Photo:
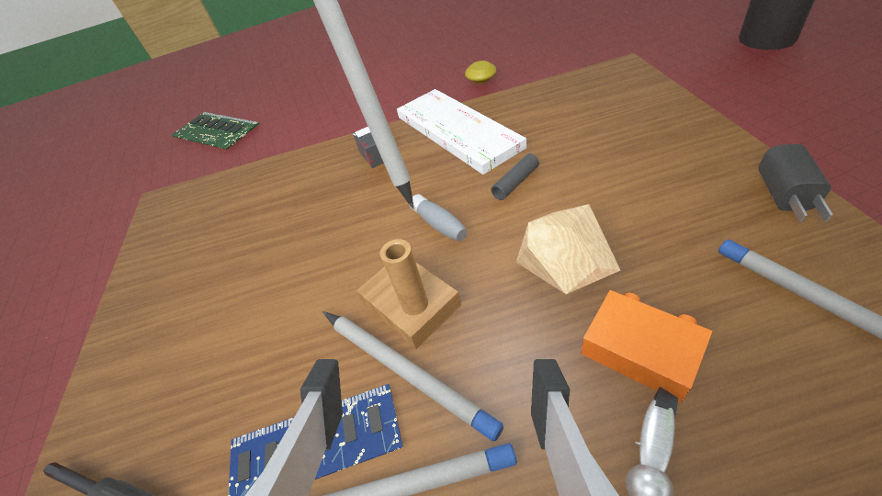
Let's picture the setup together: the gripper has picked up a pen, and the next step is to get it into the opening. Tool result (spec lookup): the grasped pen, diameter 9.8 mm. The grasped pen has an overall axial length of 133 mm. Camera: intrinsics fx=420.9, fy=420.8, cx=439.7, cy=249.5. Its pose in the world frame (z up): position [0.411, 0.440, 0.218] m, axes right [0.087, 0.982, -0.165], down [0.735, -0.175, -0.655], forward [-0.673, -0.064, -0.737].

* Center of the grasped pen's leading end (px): (413, 208)
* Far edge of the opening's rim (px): (393, 243)
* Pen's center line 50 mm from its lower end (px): (376, 121)
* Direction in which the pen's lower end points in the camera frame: [0.34, 0.82, 0.45]

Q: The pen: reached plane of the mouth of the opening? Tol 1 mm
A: Yes
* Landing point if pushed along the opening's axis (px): (413, 209)

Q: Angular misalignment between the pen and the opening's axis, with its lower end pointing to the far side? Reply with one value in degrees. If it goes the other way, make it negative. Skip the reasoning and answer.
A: -21

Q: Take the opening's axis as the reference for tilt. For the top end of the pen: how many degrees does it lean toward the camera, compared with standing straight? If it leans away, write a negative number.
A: -21°

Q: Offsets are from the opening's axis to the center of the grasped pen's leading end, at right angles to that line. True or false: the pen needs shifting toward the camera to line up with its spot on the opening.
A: True

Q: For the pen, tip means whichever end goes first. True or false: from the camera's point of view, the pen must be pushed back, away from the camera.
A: False

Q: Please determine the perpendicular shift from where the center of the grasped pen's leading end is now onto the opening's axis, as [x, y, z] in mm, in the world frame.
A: [28.8, -10.8, 0.0]

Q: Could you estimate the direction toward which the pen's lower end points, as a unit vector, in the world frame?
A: [0.33, 0.16, -0.93]

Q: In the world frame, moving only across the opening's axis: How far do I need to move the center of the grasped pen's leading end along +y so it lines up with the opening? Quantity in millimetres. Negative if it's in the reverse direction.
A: -10.8

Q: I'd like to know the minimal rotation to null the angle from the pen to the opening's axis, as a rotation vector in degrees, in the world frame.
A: [-9, 19, 0]

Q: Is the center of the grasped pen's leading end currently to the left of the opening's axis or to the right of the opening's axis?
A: Right

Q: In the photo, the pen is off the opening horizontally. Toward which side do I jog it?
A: The left side
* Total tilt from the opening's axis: 22 degrees
